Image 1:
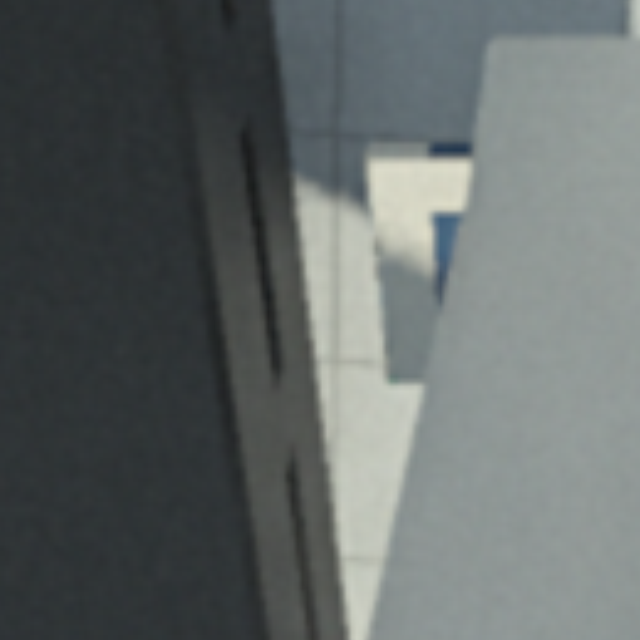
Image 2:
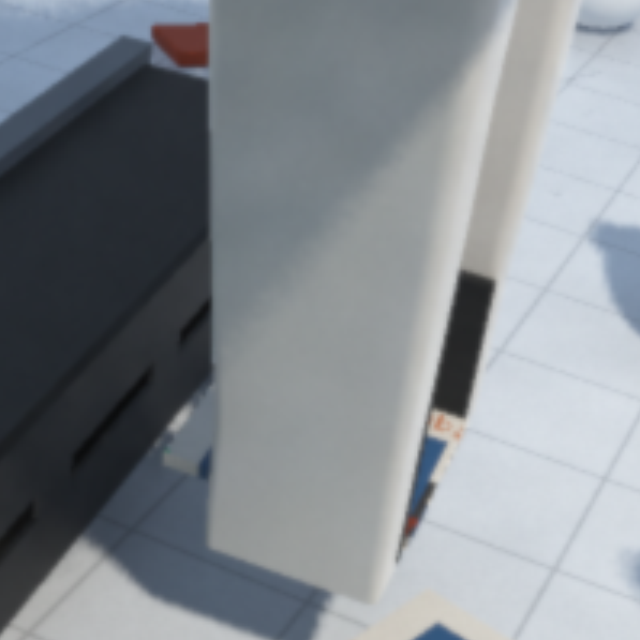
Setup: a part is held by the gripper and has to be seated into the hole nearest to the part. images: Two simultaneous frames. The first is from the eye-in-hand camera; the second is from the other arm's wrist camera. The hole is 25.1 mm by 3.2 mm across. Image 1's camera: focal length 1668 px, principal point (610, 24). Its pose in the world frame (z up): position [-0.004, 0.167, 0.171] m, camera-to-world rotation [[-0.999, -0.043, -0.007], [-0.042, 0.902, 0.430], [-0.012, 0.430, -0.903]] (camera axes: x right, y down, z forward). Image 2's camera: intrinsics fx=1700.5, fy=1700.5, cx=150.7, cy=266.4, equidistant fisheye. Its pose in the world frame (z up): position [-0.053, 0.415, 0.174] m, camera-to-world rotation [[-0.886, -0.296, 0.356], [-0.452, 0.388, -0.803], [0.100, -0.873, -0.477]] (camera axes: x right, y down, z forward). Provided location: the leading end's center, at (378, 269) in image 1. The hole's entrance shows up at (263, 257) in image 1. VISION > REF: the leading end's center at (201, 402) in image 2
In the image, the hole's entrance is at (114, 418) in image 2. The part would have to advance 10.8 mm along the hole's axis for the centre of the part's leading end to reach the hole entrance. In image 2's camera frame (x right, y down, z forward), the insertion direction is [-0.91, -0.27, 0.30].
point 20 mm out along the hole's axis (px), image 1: (496, 254)
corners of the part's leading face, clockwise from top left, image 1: (368, 143), (390, 367), (387, 384), (365, 159)
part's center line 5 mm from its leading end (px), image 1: (439, 269)
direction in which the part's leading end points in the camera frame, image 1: [-1.00, 0.00, 0.00]
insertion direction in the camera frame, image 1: [-1.00, 0.02, 0.02]
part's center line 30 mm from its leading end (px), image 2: (423, 478)
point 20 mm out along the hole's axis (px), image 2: (258, 464)
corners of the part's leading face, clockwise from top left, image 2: (238, 345), (237, 358), (161, 464), (162, 451)
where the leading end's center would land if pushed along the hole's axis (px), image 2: (124, 378)
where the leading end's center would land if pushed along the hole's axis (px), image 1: (248, 270)
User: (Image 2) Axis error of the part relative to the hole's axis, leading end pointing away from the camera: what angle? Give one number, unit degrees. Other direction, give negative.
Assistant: +0.7
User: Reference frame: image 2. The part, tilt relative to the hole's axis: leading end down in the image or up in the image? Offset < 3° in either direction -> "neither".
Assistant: neither
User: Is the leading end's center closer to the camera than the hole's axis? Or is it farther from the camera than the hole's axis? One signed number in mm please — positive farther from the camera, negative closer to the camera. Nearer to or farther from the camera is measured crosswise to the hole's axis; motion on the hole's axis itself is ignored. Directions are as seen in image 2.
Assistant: -1
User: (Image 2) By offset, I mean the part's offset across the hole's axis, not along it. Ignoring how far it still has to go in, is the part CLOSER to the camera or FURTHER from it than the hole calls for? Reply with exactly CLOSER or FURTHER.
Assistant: CLOSER
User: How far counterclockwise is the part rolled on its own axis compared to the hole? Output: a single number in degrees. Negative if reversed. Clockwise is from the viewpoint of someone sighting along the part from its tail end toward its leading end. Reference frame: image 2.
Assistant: +6.9
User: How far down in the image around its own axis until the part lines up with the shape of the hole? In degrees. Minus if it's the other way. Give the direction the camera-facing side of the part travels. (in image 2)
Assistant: -6.9
